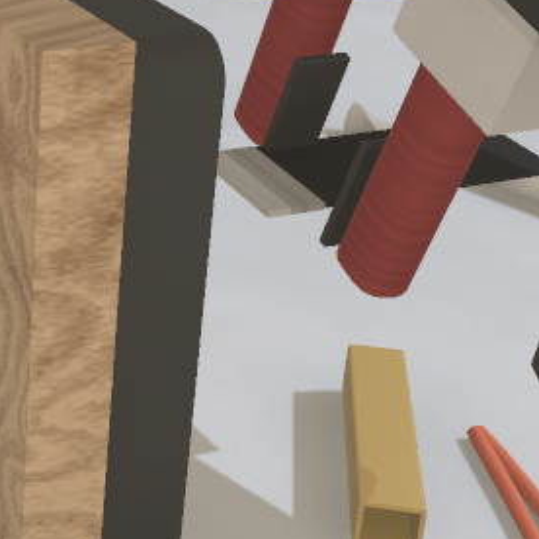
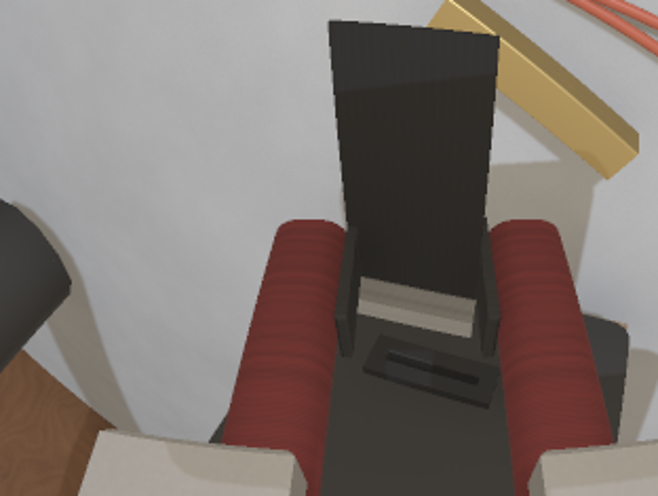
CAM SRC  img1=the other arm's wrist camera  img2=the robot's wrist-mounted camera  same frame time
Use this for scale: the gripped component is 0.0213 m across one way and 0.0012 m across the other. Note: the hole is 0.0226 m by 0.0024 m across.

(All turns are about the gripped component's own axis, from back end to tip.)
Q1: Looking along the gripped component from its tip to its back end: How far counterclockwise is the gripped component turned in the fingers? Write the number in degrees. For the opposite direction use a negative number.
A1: 16

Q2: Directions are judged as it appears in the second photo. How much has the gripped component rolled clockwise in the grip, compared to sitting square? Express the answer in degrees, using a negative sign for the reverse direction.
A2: 16

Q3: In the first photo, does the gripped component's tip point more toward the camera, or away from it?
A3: Toward
